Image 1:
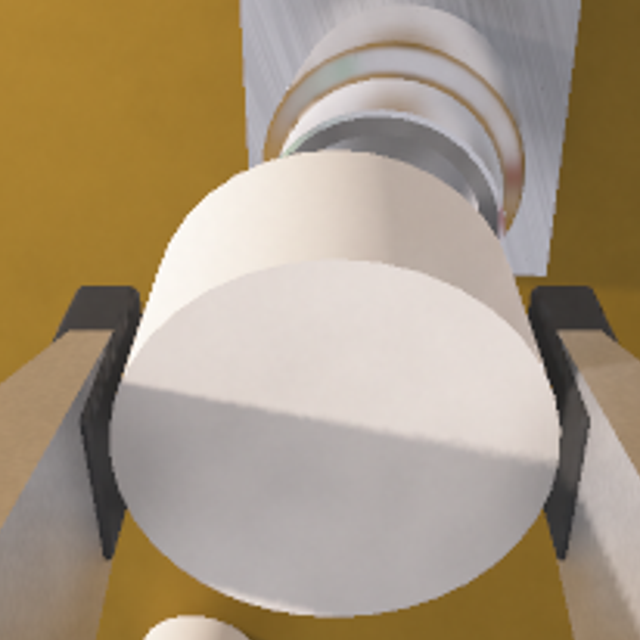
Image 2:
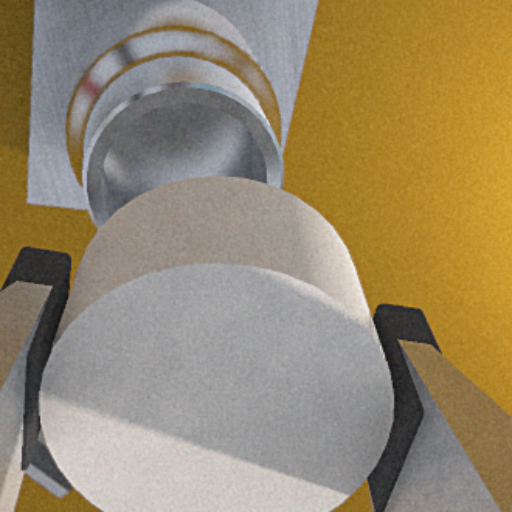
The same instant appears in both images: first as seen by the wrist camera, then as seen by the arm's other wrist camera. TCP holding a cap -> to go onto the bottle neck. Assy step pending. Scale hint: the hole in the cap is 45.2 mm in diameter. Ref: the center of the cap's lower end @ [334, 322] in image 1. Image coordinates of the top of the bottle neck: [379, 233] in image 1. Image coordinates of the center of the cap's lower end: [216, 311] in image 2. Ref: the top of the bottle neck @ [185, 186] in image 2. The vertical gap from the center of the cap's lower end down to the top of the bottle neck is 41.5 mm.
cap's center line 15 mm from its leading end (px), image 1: [334, 384]
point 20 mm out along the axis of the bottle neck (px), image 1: [368, 284]
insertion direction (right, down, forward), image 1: [0.12, -0.52, 0.84]
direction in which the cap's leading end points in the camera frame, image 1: [0.00, -0.54, 0.84]
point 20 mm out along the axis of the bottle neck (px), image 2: [194, 228]
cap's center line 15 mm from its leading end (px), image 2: [216, 360]
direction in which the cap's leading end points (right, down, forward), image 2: [0.00, -0.54, 0.84]
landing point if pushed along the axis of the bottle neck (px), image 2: [193, 208]
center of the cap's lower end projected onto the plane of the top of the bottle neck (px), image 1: [365, 206]
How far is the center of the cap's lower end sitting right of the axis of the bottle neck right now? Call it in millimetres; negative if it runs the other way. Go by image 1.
-3.6
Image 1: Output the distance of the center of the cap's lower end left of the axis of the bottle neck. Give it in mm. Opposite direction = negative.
3.6
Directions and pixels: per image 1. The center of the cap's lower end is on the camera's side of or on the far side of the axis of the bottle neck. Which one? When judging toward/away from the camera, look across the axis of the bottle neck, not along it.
camera's side
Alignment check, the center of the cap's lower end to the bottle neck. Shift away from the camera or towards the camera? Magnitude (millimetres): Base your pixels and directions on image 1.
4.3 mm away
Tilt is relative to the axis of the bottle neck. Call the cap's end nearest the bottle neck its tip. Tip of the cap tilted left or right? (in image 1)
Left
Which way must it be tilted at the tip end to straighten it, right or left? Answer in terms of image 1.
right
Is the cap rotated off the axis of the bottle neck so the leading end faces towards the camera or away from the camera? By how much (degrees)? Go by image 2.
3.4° away
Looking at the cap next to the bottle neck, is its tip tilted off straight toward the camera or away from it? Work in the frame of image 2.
Its tip is tilted off away from the camera.
